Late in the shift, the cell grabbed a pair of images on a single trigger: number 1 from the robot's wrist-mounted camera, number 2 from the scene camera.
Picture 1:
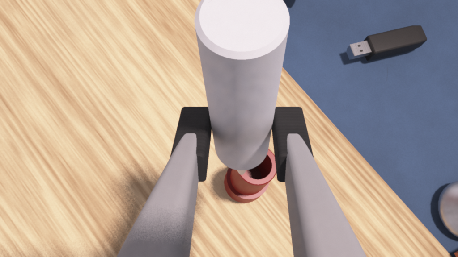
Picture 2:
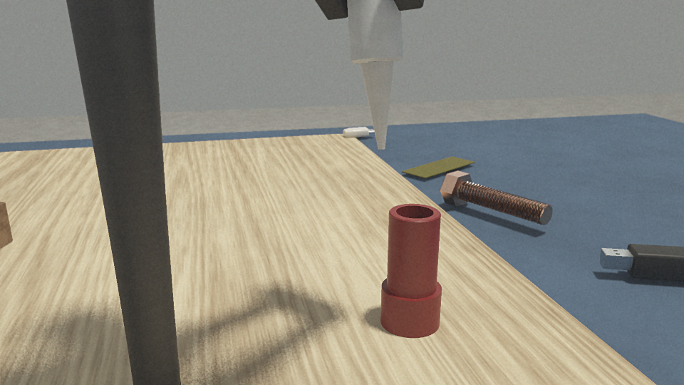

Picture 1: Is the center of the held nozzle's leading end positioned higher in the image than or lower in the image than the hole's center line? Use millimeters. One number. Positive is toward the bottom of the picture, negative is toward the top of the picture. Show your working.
Leading end at (241, 172), hole at (257, 164)
Gap along the axis ≈ 24.2 mm
Pushed straight in, it lands at (235, 182)
Its miss has a component of 18.7 px toward the bottom of the picture
Scale that way ≈ 2.19 px/mm
Offset = 18.7 / 2.19 = 8.5 mm
Final answer: 8.5

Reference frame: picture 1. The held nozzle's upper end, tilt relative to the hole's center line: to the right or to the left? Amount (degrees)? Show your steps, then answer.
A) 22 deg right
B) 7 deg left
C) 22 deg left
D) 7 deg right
Leading end at (241, 172)
50 mm back along its center line: (241, 119)
If it were straight, that would be at (263, 136)
The difference has a component of 21.1 px to the left
At about 3.54 px/mm, that's 21.1 / 3.54 = 6.0 mm
Its upper end leans asin(6.0 / 50) = 7° that way, so its leading end points to the right
Final answer: B

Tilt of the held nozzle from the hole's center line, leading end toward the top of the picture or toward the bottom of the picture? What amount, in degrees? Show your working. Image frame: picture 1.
Leading end at (241, 172)
50 mm back along its center line: (241, 119)
If it were straight, that would be at (263, 136)
The difference has a component of 16.5 px toward the top of the picture
At about 3.4 px/mm, that's 16.5 / 3.4 = 4.9 mm
Its upper end leans asin(4.9 / 50) = 6° that way, so its leading end points toward the bottom of the picture
Final answer: 6 deg down

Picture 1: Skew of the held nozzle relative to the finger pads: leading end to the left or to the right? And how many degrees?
0 deg
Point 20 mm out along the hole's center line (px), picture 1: (265, 154)
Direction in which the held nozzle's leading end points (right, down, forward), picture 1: [0.02, 0.39, 0.92]
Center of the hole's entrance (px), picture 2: (414, 211)
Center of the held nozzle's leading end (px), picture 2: (381, 149)
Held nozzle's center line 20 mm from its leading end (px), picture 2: (378, 90)
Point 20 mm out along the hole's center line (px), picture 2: (417, 158)
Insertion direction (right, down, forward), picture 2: [0.00, 0.95, 0.32]
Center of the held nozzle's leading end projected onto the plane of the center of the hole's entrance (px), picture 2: (380, 215)
